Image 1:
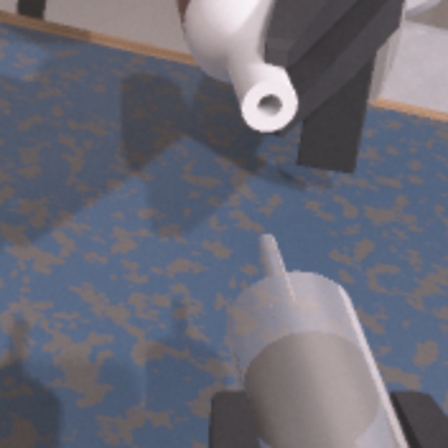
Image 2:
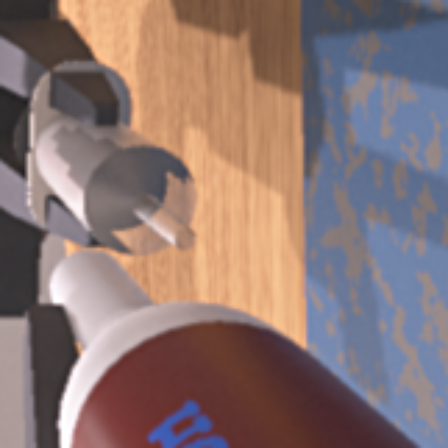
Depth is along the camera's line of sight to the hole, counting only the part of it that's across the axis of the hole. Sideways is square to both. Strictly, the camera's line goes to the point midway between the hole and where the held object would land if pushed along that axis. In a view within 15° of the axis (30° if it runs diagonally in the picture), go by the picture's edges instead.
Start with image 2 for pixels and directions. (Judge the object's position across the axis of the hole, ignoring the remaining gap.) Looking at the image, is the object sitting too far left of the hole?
No
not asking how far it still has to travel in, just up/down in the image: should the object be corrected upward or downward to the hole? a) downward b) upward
a
